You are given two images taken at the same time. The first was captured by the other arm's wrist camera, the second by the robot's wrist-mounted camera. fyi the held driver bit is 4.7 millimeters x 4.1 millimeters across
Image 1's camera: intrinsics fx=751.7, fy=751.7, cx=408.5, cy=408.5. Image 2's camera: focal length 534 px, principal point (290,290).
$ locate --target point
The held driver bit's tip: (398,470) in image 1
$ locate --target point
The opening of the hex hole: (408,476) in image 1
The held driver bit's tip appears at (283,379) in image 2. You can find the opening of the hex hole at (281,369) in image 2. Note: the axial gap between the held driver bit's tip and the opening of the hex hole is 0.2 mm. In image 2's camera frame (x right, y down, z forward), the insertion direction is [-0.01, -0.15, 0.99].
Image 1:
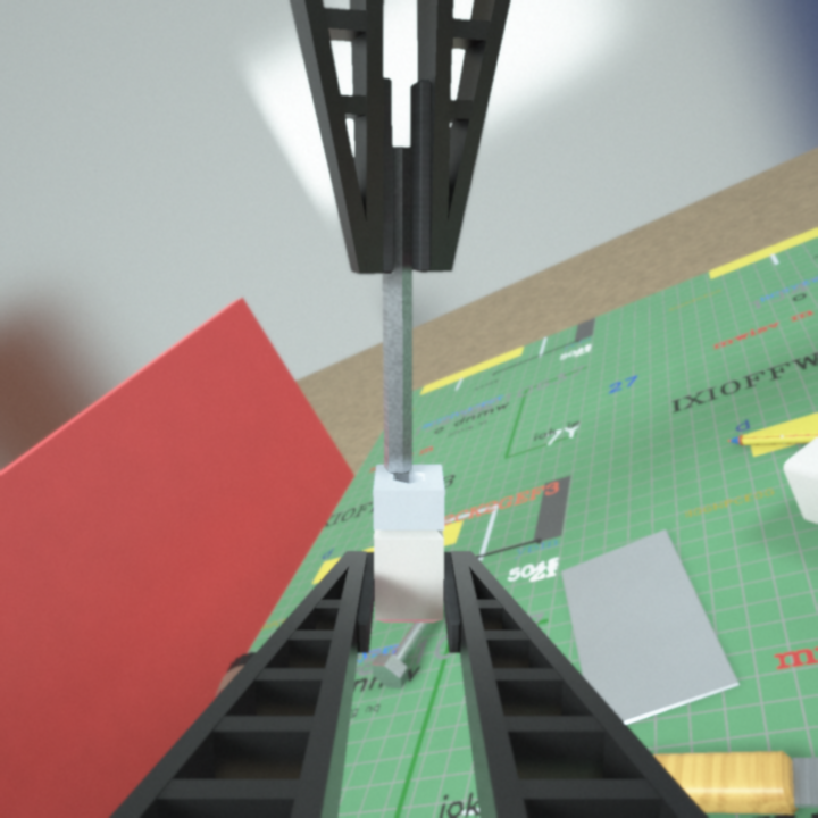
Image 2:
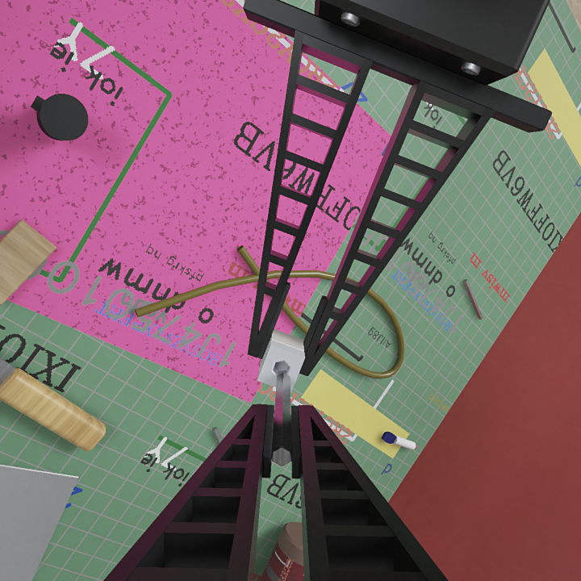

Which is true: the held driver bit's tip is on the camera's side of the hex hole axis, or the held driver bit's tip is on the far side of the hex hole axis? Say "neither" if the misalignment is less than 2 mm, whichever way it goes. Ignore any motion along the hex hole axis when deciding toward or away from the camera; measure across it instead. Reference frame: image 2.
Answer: Far side
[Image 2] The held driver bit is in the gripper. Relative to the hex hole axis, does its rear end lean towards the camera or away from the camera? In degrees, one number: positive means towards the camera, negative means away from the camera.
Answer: 0
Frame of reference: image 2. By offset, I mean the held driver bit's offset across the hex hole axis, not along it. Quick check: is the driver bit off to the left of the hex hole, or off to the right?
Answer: It's off to the right.
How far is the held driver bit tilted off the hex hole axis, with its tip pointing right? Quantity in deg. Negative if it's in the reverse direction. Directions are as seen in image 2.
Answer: 0
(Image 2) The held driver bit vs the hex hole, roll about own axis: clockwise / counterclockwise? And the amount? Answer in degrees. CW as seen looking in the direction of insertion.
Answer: 19° counterclockwise
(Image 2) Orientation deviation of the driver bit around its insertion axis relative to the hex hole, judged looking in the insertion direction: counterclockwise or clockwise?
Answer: counterclockwise
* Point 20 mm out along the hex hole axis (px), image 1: (408,355)
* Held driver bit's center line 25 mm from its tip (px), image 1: (397,319)
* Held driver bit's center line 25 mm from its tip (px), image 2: (282,410)
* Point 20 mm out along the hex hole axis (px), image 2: (280,391)
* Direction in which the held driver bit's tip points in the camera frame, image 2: [-0.01, -0.15, 0.99]
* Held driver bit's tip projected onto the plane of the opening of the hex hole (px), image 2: (283,379)
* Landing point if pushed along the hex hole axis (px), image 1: (398,470)
